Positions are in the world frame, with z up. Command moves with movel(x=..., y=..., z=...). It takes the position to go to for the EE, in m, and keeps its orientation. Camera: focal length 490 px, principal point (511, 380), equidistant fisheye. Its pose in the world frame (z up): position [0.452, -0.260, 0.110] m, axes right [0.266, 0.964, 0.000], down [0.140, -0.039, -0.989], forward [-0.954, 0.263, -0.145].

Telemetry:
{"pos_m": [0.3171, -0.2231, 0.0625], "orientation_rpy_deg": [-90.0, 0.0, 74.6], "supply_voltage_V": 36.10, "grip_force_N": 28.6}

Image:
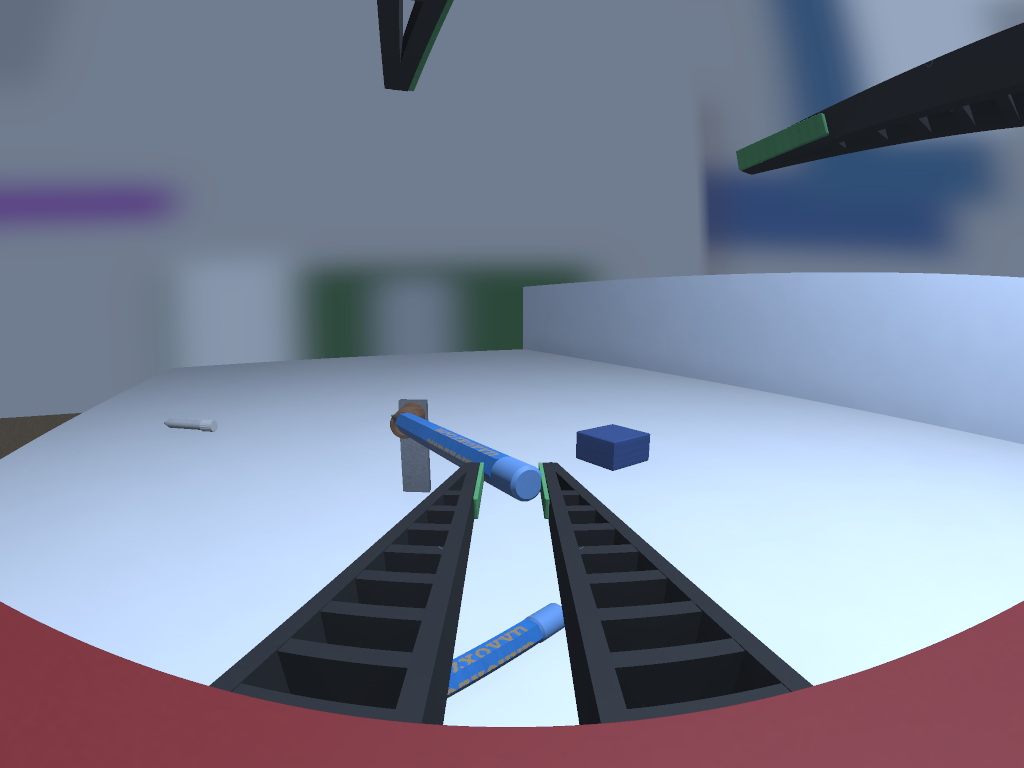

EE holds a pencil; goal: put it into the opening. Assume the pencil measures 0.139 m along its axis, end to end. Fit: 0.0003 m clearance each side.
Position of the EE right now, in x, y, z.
[0.3171, -0.2231, 0.0625]
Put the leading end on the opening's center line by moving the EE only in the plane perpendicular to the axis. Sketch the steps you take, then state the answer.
Now at [0.3171, -0.2231, 0.0625]
Move by [0.0011, 0.0040, -0.0070]
x: 0.3171 + 0.0011 = 0.3182
y: -0.2231 + 0.0040 = -0.2191
z: 0.0625 - 0.0070 = 0.0555
Final answer: movel(x=0.3182, y=-0.2191, z=0.0555)
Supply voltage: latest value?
36.10 V
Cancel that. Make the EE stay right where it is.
movel(x=0.3171, y=-0.2231, z=0.0625)
